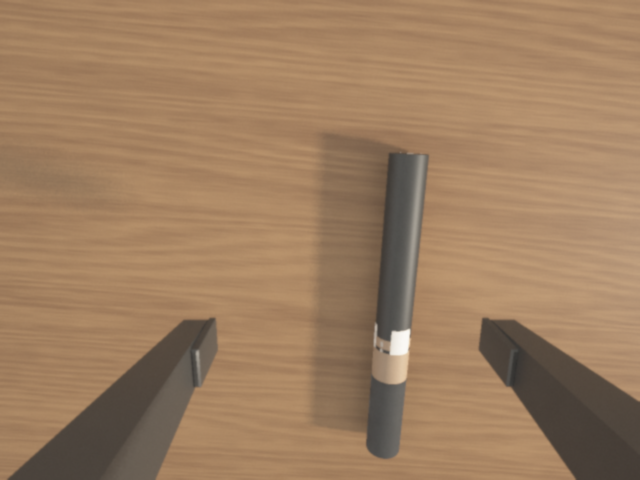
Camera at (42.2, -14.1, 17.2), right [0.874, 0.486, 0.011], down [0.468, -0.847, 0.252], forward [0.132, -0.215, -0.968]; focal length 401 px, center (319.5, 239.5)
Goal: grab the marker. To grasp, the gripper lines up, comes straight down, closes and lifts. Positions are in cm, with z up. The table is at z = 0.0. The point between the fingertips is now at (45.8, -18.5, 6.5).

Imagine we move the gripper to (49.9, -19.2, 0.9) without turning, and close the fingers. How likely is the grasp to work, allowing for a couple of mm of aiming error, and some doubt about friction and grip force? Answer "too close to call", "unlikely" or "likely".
too close to call

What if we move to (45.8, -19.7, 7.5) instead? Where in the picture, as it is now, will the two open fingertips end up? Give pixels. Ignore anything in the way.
(189, 386) and (468, 385)

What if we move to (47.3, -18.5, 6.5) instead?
(264, 356) and (521, 355)

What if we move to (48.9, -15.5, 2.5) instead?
(350, 256) and (549, 256)
